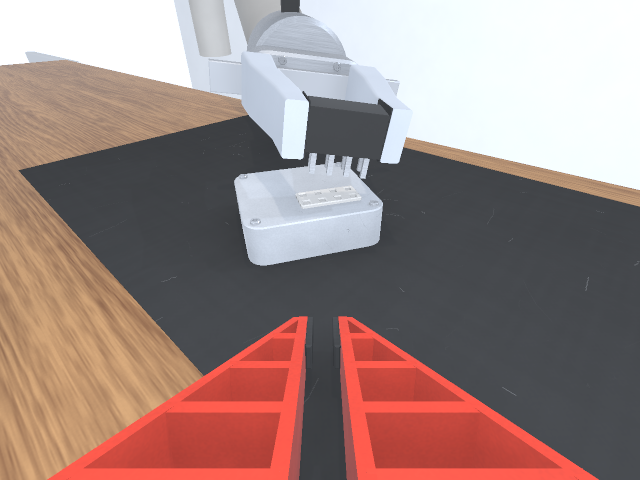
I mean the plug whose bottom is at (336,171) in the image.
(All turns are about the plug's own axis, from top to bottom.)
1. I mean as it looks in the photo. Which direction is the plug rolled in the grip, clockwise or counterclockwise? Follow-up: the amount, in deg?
8° clockwise
